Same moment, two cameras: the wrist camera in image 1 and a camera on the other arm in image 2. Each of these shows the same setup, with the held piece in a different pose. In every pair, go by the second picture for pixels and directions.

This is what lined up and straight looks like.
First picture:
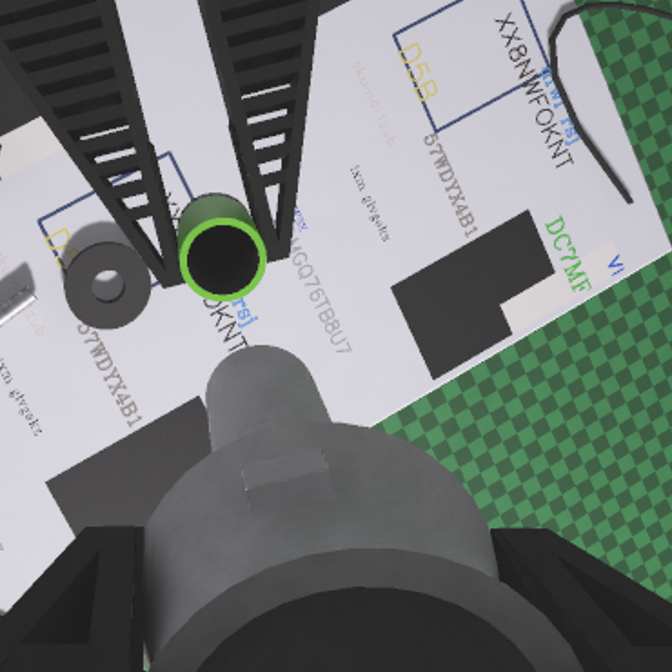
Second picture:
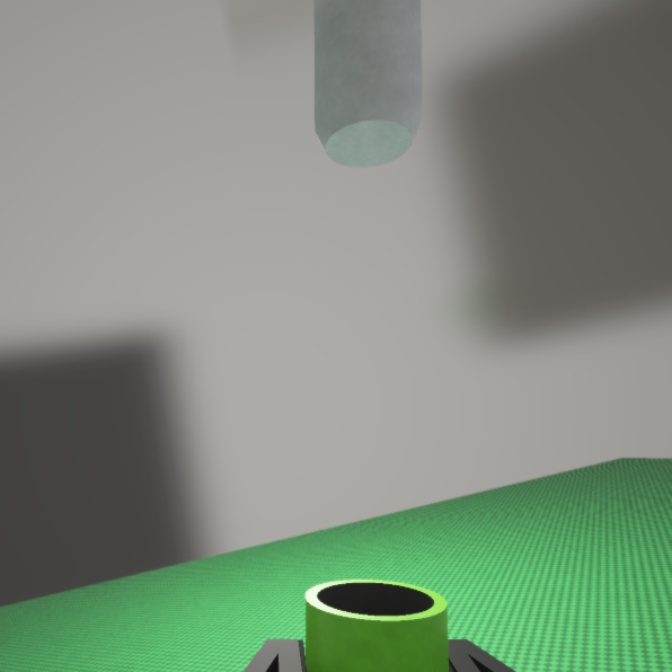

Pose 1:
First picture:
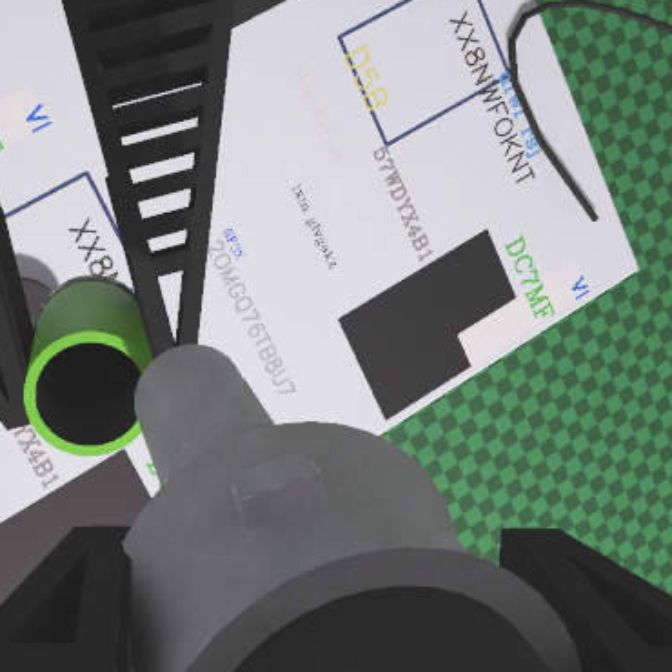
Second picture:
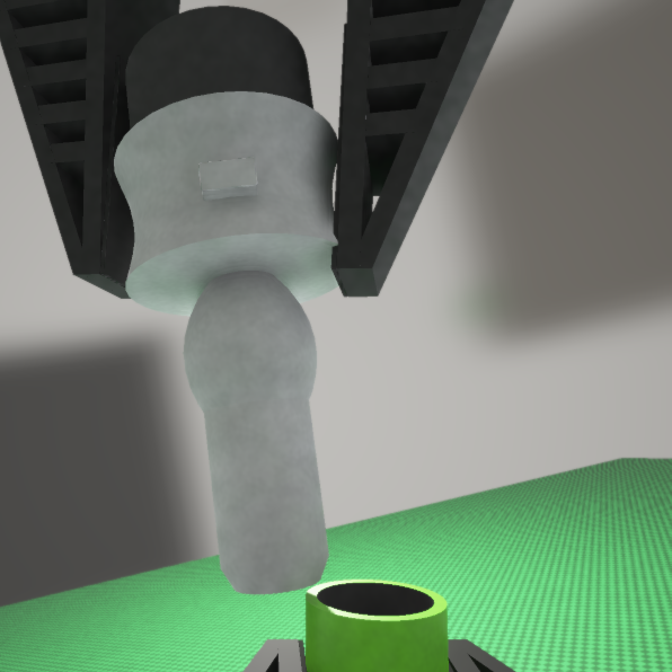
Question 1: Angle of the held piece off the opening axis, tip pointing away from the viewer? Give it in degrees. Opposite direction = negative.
-1

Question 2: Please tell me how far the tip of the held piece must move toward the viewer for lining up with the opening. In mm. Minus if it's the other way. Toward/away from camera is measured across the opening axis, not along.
0

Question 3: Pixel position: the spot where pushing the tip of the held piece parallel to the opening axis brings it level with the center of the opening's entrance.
[277, 593]

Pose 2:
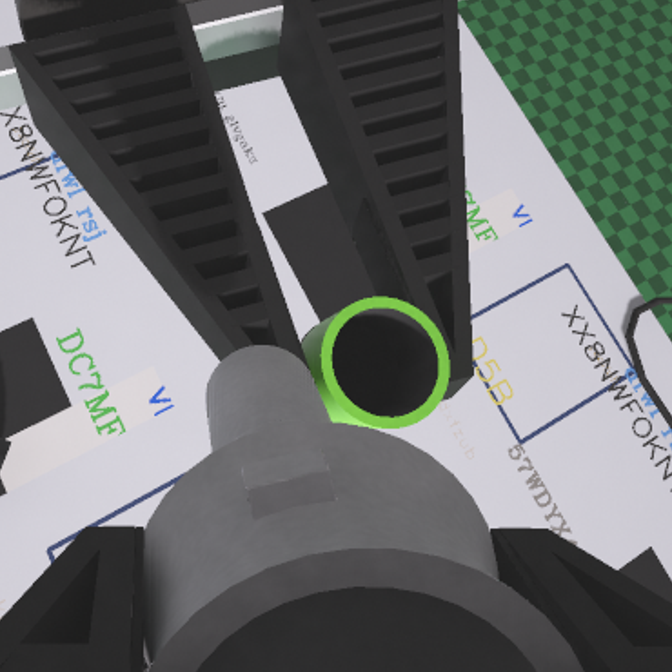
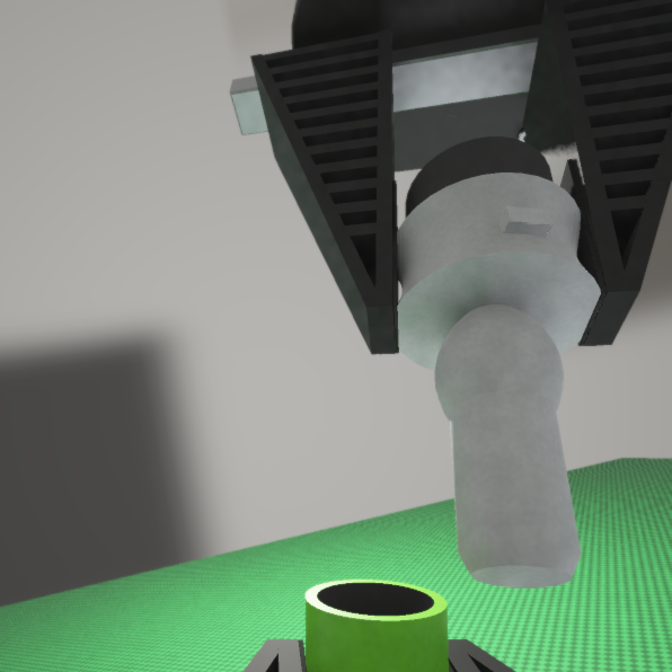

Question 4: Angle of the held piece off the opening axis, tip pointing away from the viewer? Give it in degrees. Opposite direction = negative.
-27

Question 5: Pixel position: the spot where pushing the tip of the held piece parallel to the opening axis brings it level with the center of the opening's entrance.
[520, 599]

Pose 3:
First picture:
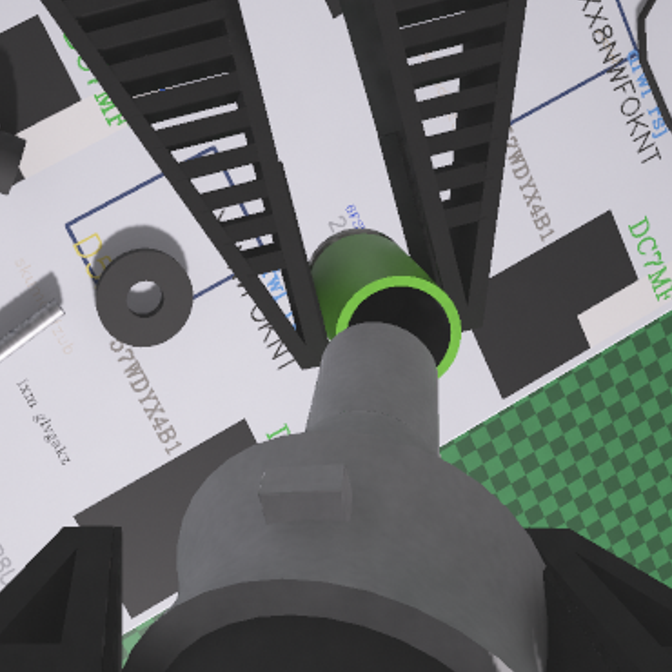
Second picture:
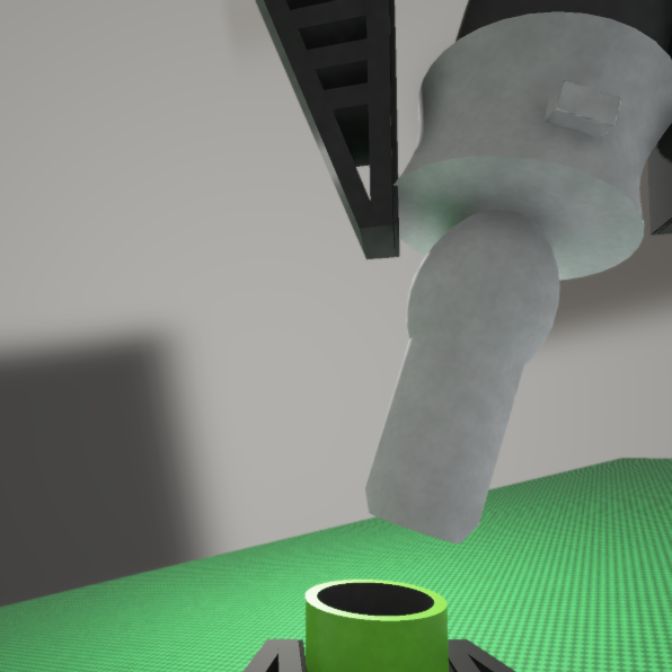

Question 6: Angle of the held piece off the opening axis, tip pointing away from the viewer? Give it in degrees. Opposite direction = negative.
-5

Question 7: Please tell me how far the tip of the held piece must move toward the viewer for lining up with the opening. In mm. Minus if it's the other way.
0

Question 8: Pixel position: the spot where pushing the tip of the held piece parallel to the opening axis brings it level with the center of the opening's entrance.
[414, 600]

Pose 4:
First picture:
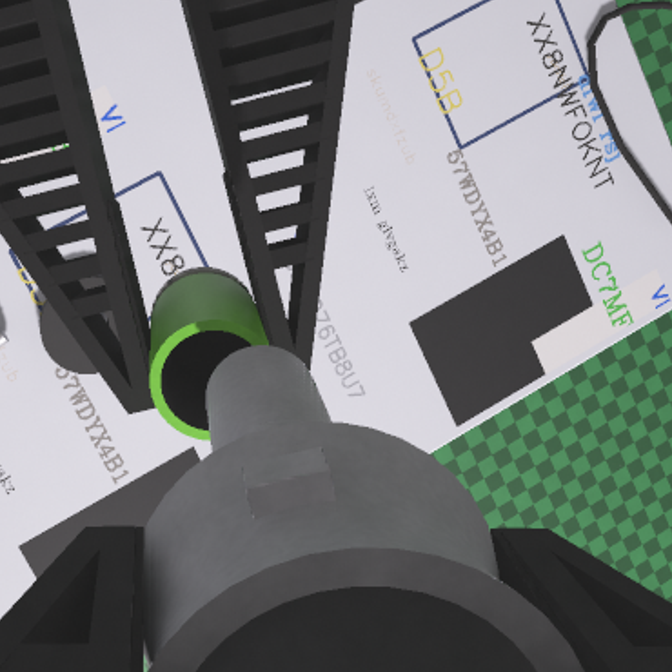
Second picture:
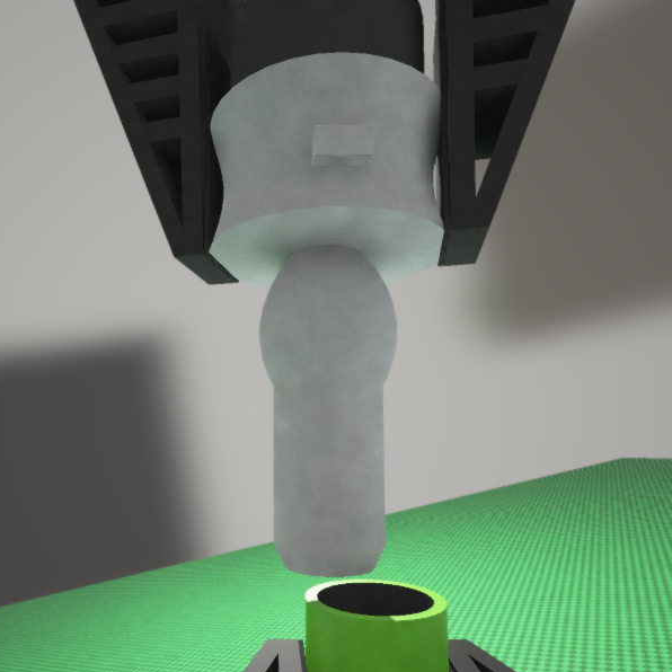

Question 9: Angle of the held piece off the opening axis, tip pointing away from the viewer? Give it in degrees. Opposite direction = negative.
0

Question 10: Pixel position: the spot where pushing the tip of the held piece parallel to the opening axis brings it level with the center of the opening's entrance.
[329, 595]

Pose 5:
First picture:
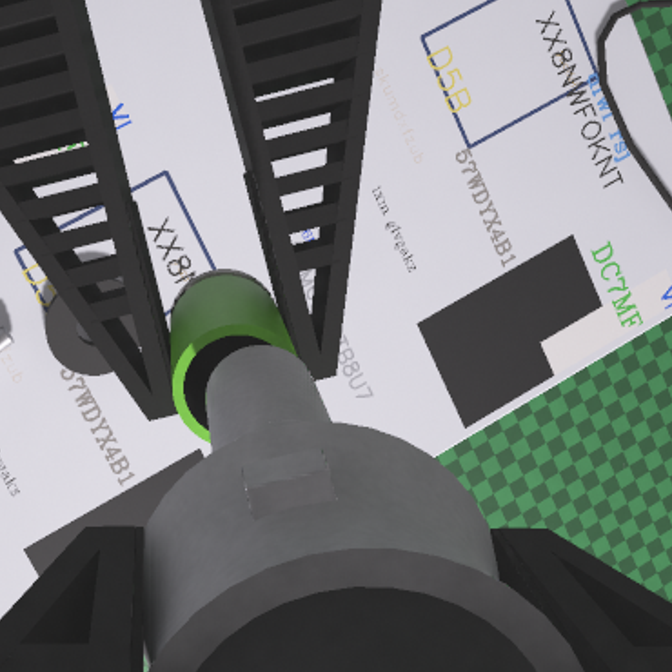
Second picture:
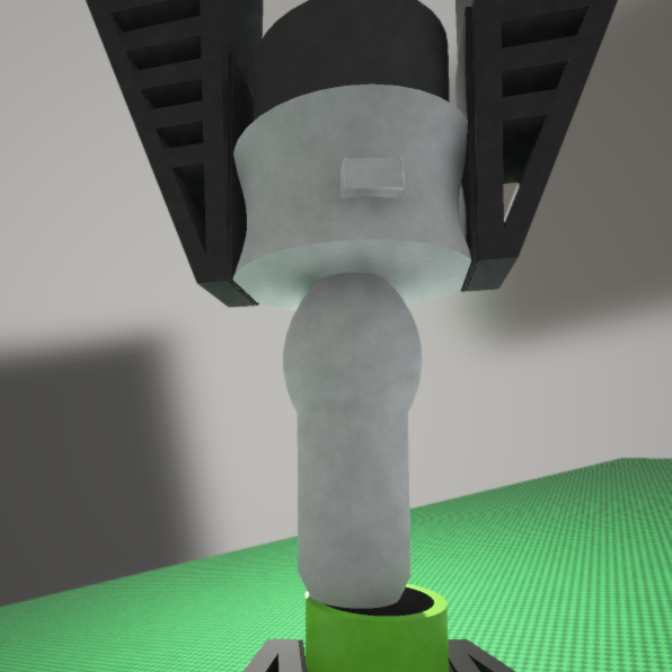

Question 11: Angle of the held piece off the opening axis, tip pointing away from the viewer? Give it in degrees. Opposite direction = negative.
0

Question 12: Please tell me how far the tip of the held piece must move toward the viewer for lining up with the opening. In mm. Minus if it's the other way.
0

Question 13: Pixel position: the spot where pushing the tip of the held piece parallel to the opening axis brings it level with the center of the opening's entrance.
[353, 595]
